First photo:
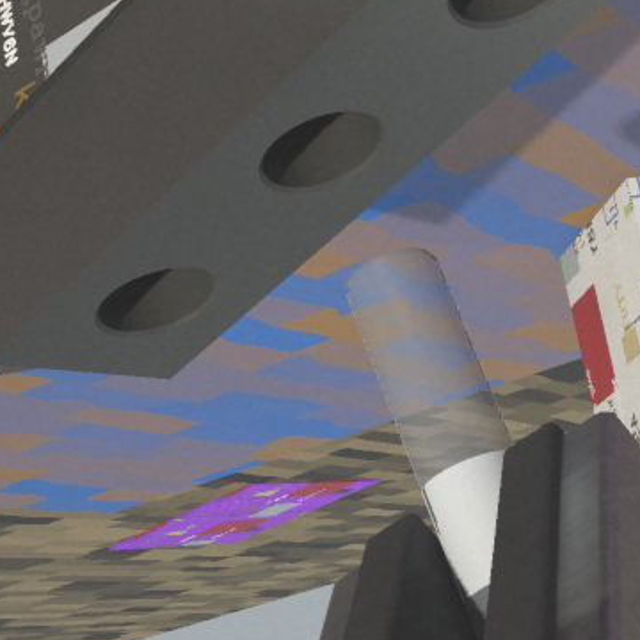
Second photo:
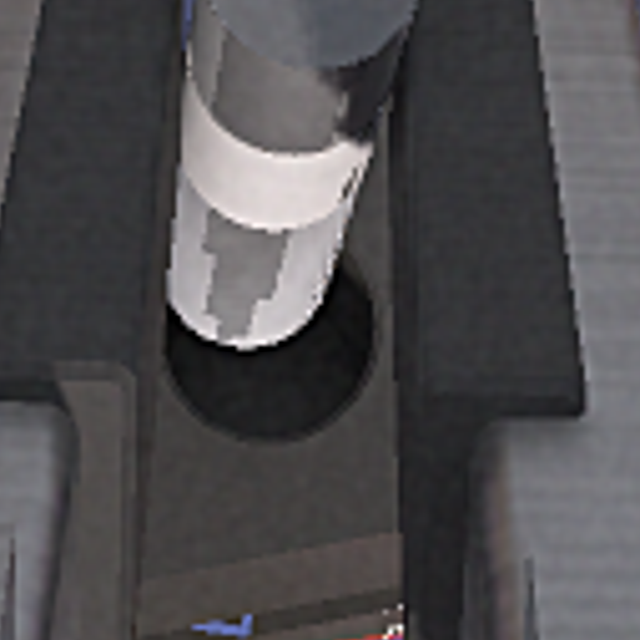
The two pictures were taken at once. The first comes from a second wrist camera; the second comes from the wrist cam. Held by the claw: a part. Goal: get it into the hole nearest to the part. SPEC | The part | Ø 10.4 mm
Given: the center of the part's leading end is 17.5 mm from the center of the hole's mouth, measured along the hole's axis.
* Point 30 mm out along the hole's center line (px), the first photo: (420, 381)
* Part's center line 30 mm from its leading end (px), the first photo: (491, 526)
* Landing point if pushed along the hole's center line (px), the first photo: (334, 142)
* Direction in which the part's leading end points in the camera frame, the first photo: [-0.39, -0.84, 0.37]
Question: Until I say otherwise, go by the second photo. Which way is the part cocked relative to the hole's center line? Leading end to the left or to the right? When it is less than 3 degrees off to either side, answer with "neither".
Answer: neither
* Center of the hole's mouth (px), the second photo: (268, 320)
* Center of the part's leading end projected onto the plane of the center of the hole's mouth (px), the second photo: (237, 329)
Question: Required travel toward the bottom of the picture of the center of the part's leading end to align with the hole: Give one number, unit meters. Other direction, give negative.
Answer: -0.0006
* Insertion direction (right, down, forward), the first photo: [-0.41, -0.82, 0.41]
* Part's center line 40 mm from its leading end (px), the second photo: (297, 21)
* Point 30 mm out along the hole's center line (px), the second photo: (284, 193)
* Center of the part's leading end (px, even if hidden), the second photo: (244, 260)
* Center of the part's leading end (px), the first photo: (389, 271)
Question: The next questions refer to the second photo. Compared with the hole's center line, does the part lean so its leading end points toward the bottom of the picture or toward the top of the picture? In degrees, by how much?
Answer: Down, 2 degrees
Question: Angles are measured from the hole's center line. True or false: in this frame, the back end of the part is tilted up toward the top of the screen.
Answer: True
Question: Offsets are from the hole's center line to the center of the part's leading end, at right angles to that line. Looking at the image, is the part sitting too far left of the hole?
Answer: Yes
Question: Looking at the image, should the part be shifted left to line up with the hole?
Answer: No
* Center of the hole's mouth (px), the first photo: (323, 153)
